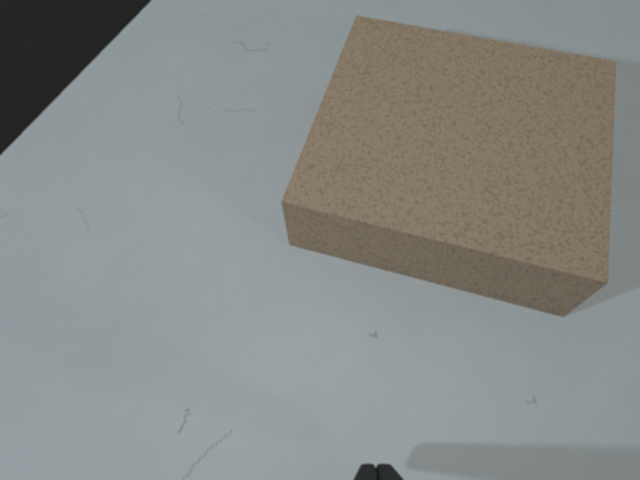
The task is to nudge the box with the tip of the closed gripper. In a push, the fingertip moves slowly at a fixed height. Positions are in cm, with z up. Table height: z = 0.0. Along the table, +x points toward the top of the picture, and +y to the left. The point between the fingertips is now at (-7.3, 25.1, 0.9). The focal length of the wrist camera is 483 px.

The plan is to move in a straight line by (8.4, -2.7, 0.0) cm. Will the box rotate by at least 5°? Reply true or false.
false
